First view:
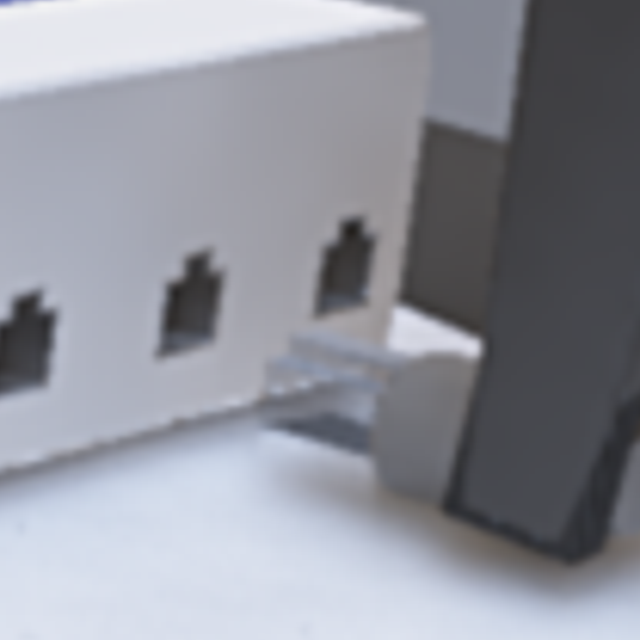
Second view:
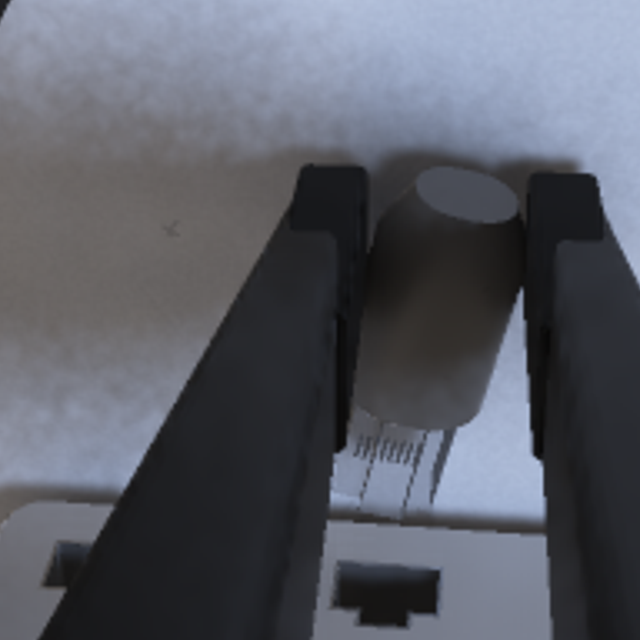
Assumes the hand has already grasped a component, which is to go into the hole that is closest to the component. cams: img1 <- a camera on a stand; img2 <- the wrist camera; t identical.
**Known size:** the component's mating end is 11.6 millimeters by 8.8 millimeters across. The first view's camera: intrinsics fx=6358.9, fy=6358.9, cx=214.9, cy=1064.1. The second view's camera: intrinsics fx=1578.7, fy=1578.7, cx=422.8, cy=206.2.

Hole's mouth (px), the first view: [190, 313]
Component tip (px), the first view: [298, 385]
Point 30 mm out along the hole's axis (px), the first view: [463, 377]
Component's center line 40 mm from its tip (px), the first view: [627, 481]
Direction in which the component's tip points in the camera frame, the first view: [-0.77, -0.29, 0.57]
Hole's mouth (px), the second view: [387, 588]
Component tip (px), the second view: [382, 483]
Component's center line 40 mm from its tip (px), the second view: [463, 208]
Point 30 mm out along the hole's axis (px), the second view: [391, 392]
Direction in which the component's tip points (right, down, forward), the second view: [-0.22, 0.81, 0.54]
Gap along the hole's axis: 12.1 mm
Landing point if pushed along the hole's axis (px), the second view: [380, 558]
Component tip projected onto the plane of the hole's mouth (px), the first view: [189, 359]
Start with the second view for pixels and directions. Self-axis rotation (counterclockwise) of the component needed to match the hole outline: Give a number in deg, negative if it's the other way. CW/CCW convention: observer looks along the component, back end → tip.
-2
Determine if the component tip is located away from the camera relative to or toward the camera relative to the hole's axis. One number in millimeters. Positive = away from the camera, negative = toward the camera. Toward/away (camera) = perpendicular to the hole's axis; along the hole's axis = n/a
4.9
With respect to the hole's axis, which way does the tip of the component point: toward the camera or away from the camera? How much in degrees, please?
Away, 1°
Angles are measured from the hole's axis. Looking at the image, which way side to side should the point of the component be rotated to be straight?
Right
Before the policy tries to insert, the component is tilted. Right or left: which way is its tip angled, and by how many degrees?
Left, 11 degrees
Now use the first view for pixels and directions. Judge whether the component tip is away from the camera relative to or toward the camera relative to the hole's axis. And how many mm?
Away, 2.3 mm
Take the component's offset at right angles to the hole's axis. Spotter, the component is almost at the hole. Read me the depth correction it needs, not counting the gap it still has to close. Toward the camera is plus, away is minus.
+2.3 mm
